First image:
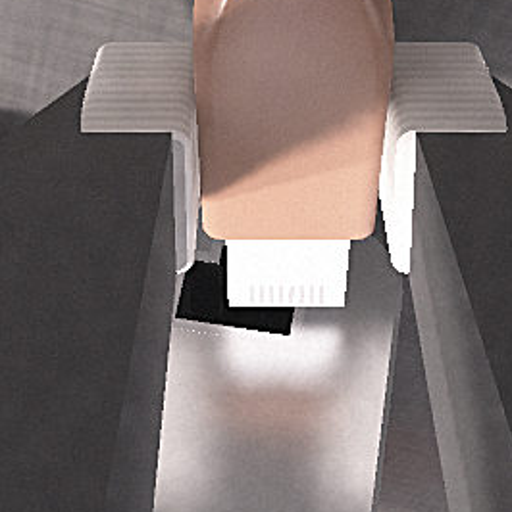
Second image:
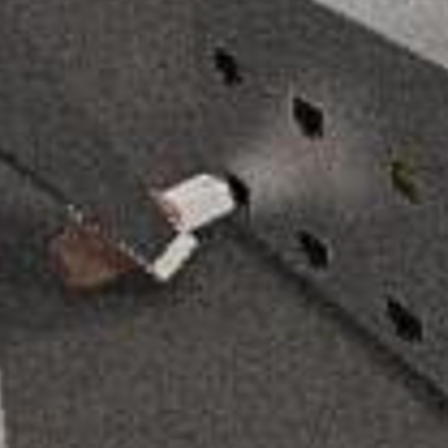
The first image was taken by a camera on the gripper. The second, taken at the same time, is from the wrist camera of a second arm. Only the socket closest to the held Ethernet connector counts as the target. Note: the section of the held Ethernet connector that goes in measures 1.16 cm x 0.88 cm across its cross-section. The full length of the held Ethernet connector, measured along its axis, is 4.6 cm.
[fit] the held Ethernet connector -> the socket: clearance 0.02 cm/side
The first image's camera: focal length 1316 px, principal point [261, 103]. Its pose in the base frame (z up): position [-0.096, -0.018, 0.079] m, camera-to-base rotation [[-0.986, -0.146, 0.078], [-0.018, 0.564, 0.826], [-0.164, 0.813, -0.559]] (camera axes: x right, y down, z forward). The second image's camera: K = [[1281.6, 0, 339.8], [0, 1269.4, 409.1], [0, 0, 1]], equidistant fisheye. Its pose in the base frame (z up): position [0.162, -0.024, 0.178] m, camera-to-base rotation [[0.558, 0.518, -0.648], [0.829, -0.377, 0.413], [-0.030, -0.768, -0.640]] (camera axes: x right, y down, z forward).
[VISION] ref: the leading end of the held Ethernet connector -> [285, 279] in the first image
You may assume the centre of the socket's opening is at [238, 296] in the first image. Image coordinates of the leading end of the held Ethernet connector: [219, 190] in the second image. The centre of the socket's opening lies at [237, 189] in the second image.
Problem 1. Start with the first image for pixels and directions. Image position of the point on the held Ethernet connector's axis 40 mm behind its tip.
[292, 6]
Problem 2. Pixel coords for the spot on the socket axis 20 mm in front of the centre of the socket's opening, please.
[238, 200]
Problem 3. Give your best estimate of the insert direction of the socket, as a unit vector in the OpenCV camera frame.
[-0.02, 0.56, 0.83]
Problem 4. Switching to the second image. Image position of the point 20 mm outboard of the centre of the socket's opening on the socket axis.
[166, 214]
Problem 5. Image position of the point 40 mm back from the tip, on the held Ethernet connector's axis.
[81, 258]
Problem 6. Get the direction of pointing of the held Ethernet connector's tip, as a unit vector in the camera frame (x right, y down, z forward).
[0.80, -0.47, 0.37]
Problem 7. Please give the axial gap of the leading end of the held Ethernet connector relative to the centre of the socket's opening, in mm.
2.7 mm
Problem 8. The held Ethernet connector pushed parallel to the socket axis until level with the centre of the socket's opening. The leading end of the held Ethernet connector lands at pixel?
[228, 187]
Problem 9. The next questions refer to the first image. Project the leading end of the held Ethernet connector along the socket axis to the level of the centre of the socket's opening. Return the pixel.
[284, 291]
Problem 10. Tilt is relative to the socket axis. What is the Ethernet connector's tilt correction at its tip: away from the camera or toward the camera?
The tip needs 6° away from the camera.
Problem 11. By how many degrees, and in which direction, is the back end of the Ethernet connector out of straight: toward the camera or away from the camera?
6°, away from the camera
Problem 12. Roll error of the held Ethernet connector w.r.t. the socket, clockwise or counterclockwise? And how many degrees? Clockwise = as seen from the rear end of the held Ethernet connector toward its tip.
Counterclockwise, 9°
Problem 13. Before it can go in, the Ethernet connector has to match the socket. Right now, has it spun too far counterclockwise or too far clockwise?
counterclockwise
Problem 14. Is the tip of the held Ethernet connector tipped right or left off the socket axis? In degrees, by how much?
Right, 1°
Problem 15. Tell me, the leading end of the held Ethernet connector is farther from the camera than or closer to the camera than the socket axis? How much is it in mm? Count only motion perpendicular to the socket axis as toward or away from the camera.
Farther, 0.9 mm
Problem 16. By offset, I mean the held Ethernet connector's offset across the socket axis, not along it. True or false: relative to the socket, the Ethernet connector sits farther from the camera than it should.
True
